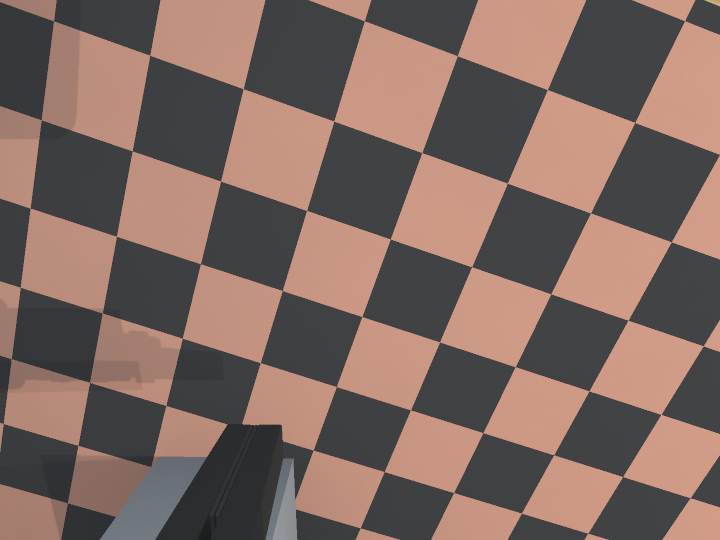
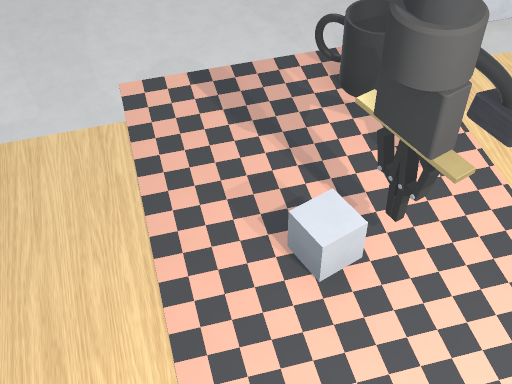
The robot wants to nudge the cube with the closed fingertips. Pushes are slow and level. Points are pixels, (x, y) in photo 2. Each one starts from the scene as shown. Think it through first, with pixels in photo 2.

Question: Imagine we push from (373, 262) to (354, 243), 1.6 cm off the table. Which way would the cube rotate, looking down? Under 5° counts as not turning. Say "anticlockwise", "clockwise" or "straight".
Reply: Center of mass: (326, 234)
Looking along the push, its line passes 2.1 cm right of the center of mass.
Pushing on the right turns it counterclockwise.
Answer: anticlockwise

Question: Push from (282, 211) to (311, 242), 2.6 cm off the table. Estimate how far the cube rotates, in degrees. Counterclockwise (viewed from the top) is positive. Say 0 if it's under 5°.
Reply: Center of mass: (326, 234)
Looking along the push, its line passes 1.7 cm right of the center of mass.
Pushing on the right turns it counterclockwise.
Answer: 33

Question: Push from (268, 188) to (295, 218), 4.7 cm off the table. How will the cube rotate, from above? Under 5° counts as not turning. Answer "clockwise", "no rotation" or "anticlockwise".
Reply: Center of mass: (326, 234)
Looking along the push, its line passes 2.4 cm right of the center of mass.
Pushing on the right turns it counterclockwise.
Answer: anticlockwise

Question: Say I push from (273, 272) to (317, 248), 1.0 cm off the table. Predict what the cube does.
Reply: Center of mass: (326, 234)
Looking along the push, its line passes 0.1 cm left of the center of mass.
That leaves almost no lever to turn it.
Answer: It slides along with almost no turn.

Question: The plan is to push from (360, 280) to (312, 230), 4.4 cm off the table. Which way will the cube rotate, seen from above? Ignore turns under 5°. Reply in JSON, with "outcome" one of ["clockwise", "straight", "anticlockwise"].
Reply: Center of mass: (326, 234)
Looking along the push, its line passes 1.7 cm left of the center of mass.
Pushing on the left turns it clockwise.
Answer: {"outcome": "clockwise"}

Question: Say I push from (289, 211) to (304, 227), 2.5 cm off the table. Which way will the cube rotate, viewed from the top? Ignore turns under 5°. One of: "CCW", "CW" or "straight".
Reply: Center of mass: (326, 234)
Looking along the push, its line passes 1.1 cm right of the center of mass.
Pushing on the right turns it counterclockwise.
Answer: CCW
